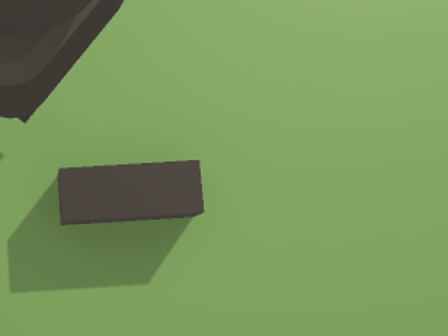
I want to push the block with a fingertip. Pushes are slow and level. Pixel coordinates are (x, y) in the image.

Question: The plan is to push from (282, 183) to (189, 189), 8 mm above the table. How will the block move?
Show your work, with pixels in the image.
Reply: In the image, it goes mostly left.
The center of mass is at (128, 193).
The push's line passes through the center of mass.
Pushing left, through the center of mass, slides it with almost no turn.
Answer: It slides along with almost no turn.
